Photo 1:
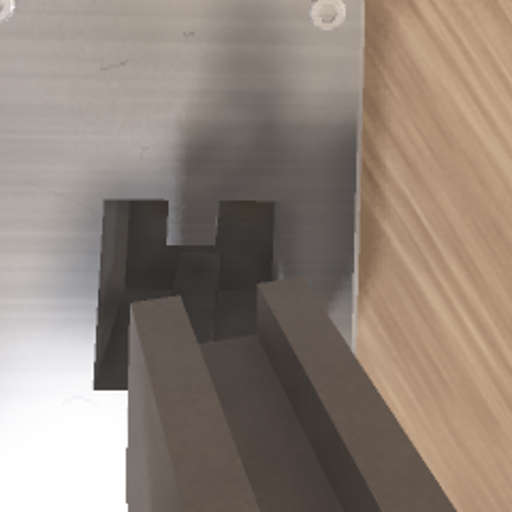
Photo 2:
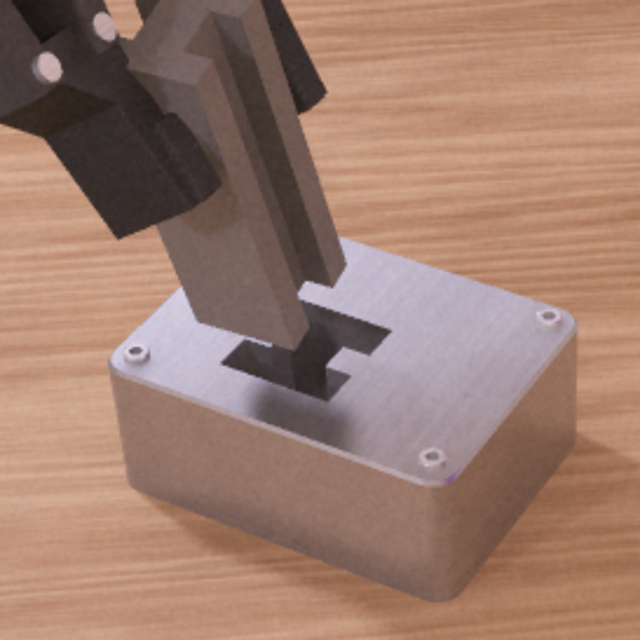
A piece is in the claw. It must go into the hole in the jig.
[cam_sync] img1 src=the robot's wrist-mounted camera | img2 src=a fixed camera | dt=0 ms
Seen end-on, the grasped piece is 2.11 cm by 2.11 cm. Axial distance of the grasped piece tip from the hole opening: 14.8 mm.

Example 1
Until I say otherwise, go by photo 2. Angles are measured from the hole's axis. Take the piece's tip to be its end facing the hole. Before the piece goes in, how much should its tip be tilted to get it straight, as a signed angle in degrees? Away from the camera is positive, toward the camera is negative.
-11°
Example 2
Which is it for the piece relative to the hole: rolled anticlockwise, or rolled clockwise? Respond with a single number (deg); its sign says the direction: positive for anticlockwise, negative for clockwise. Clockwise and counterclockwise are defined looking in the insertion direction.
2
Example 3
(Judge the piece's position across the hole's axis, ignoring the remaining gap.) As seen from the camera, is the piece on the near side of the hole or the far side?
near
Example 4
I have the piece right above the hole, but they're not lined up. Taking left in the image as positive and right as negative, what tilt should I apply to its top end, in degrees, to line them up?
-10°
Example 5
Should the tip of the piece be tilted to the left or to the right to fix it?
The tip should be tilted to the left.
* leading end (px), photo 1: [217, 382]
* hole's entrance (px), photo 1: [188, 294]
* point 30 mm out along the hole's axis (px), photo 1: [165, 428]
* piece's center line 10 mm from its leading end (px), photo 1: [237, 434]
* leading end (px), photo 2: [272, 293]
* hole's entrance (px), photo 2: [306, 347]
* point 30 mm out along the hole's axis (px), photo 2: [295, 217]
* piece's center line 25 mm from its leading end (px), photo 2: [238, 203]
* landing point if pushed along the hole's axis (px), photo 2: [278, 355]
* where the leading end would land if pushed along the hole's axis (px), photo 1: [222, 321]
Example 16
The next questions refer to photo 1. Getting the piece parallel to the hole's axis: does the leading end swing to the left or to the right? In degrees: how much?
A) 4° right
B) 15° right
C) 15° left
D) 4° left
B
